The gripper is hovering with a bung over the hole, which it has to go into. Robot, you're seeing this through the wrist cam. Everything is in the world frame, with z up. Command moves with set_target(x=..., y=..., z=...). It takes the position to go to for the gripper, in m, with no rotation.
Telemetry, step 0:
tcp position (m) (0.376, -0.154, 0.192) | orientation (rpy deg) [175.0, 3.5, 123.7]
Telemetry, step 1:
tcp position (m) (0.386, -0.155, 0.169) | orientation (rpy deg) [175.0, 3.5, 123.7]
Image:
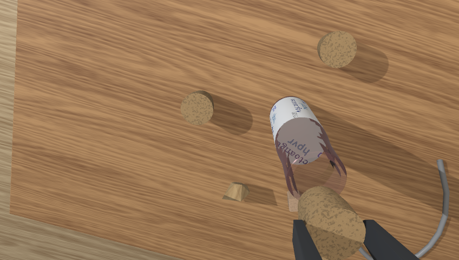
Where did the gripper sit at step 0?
(0.376, -0.154, 0.192)
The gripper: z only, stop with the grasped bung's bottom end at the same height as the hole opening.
set_target(x=0.386, y=-0.155, z=0.155)
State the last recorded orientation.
[175.0, 3.5, 123.7]
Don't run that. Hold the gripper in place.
set_target(x=0.386, y=-0.155, z=0.169)
